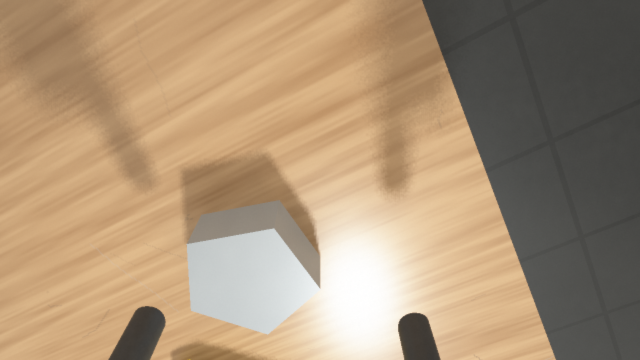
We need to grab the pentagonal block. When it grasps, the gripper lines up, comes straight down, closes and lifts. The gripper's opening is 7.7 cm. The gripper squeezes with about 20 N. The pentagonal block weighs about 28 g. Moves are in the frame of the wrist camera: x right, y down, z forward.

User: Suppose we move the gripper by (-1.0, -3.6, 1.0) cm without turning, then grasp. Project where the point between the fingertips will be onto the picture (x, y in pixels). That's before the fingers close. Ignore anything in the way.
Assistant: (255, 210)

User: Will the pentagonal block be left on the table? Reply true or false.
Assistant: true
